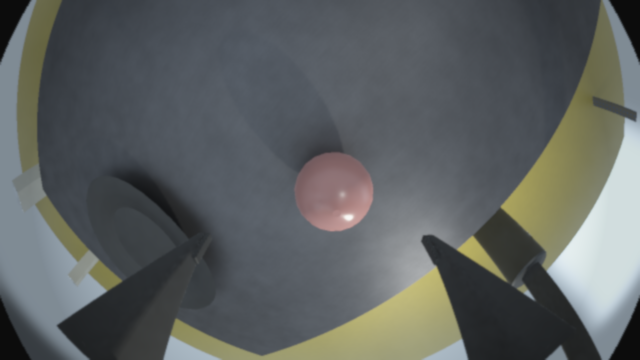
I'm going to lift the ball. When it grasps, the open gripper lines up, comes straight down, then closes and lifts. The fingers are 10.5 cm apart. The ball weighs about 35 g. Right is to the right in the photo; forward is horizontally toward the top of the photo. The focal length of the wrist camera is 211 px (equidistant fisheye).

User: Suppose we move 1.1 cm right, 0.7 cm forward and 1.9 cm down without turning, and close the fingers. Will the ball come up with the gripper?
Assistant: No.

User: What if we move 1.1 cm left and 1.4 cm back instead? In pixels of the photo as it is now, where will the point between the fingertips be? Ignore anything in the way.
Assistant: (295, 262)

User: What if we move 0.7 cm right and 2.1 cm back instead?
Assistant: (330, 271)

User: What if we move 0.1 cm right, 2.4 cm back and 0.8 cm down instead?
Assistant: (318, 263)

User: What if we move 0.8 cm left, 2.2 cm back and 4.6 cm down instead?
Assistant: (305, 221)

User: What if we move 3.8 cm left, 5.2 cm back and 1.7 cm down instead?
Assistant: (262, 279)

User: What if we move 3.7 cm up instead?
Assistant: (316, 313)
